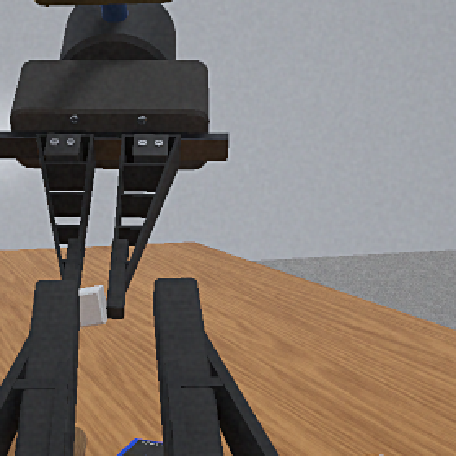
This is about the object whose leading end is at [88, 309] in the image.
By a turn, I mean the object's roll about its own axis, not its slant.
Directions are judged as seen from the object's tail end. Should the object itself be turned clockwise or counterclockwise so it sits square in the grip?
Counterclockwise
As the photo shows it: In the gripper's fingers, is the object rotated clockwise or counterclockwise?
Counterclockwise
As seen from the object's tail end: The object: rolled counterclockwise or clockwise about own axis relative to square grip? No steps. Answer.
Clockwise
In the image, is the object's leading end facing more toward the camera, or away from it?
Toward
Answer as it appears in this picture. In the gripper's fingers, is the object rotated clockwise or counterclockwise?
Counterclockwise
